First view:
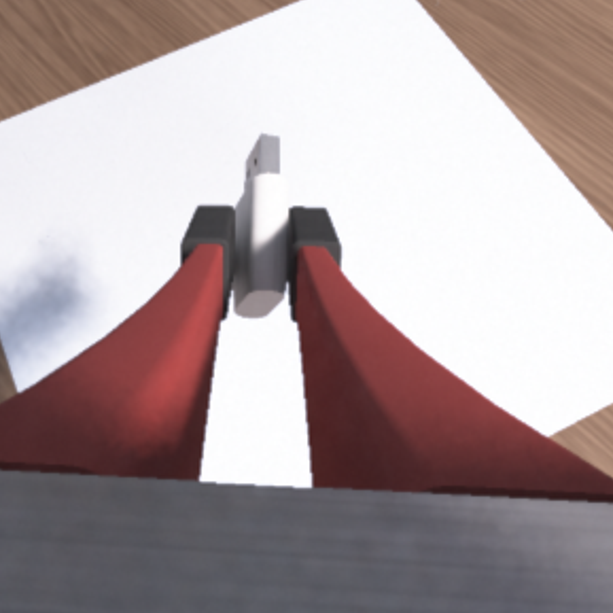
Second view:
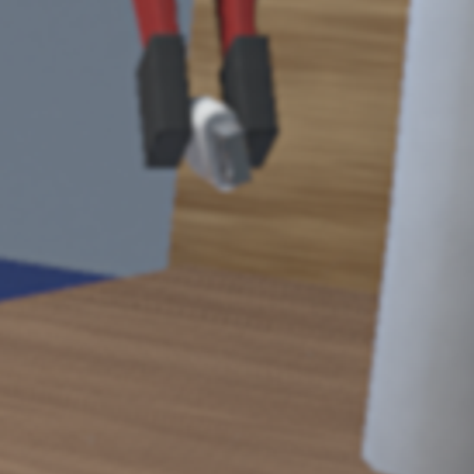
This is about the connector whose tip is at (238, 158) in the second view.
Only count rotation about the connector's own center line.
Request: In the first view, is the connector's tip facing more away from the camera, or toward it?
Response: away
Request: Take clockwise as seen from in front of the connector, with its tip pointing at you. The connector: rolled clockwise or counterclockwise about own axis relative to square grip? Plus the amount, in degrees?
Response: counterclockwise, 18°
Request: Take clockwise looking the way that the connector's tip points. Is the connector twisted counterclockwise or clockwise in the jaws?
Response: clockwise
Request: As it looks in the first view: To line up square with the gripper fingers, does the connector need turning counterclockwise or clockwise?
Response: counterclockwise
